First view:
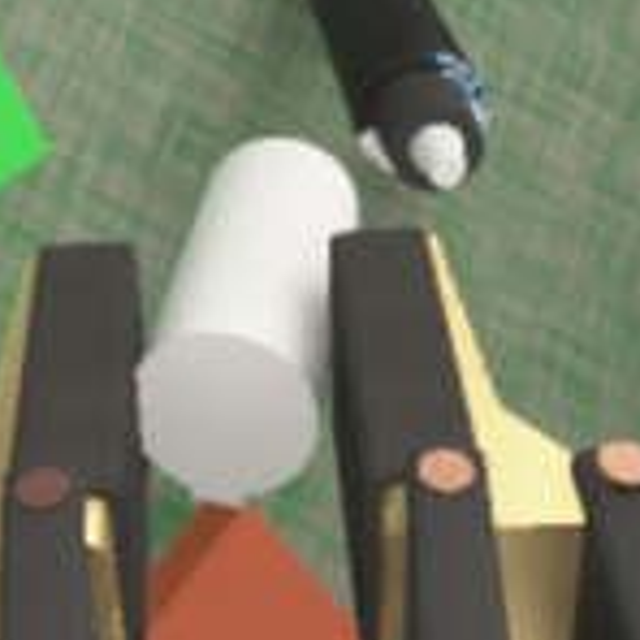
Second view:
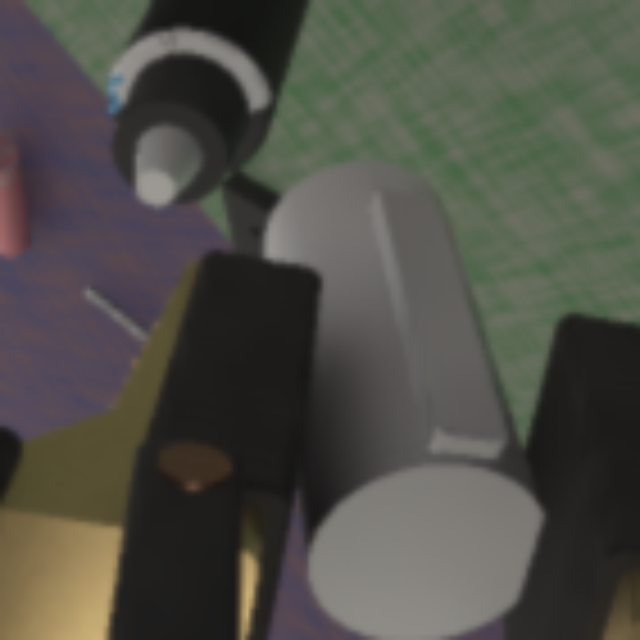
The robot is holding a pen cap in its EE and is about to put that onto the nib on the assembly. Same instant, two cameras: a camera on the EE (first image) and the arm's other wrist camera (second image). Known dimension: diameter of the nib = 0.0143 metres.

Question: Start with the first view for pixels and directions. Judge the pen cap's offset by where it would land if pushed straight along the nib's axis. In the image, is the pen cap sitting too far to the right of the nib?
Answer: No
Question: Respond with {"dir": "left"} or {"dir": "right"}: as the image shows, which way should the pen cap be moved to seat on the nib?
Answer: {"dir": "right"}
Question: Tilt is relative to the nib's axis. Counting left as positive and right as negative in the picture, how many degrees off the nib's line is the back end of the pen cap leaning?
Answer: 13°
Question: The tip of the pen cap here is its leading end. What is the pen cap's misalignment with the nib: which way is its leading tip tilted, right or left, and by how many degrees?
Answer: Right, 13 degrees
